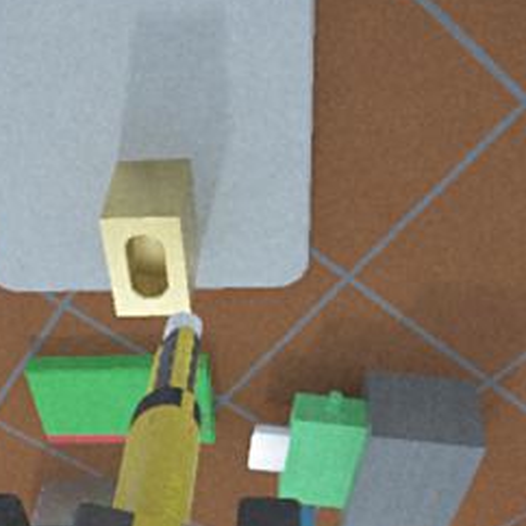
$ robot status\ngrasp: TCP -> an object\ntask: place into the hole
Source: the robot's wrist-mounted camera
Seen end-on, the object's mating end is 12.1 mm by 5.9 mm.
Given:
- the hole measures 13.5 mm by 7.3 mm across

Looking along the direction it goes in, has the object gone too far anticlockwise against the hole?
No
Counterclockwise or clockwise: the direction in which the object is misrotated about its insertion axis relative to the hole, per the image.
clockwise
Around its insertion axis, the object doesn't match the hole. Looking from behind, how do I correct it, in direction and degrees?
Counter-clockwise by 20.3°
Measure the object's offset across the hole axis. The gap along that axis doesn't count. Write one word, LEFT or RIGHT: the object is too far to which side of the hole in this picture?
RIGHT
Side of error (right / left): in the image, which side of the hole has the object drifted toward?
Right
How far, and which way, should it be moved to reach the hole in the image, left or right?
8.7 mm left
